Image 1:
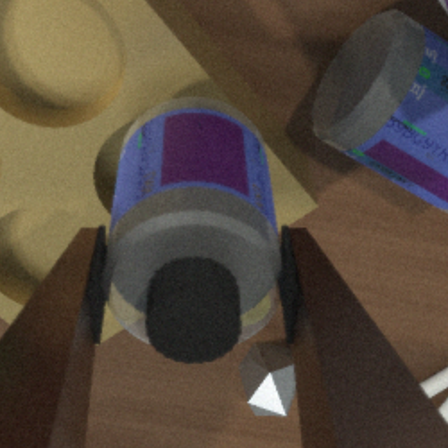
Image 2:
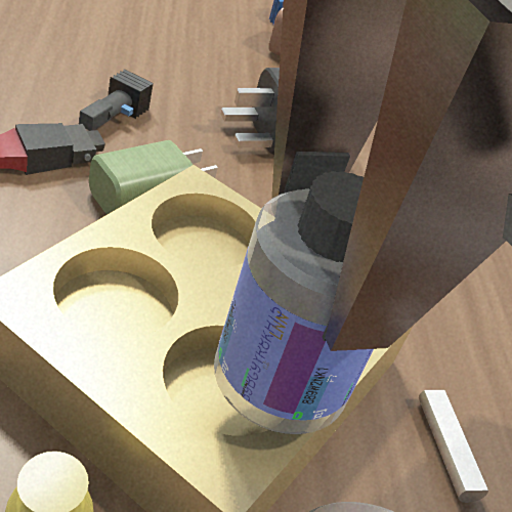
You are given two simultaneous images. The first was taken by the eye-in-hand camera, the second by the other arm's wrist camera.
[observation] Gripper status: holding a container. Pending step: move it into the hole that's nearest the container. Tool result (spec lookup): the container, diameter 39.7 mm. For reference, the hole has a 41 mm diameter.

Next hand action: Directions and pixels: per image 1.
Move the container 8.0 mm left and 11.6 mm away from the camera. Then slide it straight in.

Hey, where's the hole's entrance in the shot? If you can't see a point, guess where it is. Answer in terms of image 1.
[164, 179]

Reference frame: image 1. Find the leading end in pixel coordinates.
[193, 160]

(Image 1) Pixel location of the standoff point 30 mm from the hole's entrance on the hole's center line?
[161, 239]

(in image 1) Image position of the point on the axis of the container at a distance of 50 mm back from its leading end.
[193, 273]

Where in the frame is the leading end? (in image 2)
[279, 379]

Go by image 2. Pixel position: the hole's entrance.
[229, 377]

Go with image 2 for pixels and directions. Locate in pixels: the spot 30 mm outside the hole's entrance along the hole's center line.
[251, 309]

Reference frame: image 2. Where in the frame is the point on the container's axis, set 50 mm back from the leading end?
[328, 255]

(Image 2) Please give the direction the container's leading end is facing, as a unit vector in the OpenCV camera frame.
[-0.19, 0.75, 0.63]

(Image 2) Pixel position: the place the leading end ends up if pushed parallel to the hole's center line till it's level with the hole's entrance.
[272, 397]

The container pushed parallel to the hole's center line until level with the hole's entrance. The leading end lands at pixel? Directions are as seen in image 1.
[193, 144]
